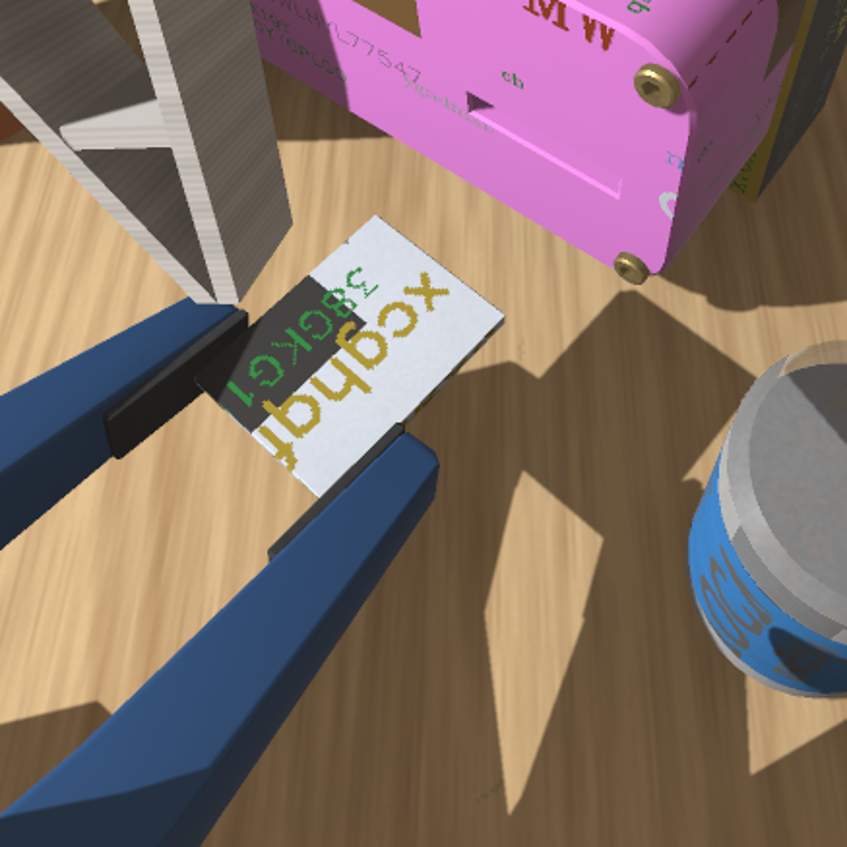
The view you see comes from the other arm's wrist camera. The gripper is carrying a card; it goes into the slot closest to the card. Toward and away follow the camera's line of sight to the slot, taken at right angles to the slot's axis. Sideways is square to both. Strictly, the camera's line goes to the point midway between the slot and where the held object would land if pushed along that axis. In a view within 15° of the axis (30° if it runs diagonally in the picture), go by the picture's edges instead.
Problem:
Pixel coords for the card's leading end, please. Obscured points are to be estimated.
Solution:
[439, 266]

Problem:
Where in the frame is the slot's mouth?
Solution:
[541, 144]

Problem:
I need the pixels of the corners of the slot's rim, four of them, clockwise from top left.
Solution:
[469, 94], [618, 178], [616, 196], [471, 112]

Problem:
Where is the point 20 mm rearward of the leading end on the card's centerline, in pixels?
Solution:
[330, 370]

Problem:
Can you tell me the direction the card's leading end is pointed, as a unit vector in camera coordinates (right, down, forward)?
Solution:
[0.64, -0.63, 0.43]

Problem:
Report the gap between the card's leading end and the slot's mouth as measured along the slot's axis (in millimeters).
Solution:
24

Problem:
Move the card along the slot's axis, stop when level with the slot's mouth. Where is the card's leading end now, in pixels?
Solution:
[541, 151]

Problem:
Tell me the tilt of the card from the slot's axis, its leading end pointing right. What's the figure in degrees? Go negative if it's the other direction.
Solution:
4

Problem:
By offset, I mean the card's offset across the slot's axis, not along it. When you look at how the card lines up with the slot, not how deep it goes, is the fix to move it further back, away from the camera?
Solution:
No

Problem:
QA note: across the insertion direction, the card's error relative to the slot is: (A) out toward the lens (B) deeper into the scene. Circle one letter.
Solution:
B

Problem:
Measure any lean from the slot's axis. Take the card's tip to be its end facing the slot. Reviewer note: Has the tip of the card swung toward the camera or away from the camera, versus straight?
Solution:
The tip has swung 2° toward the camera.

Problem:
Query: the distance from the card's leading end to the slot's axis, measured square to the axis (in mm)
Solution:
2
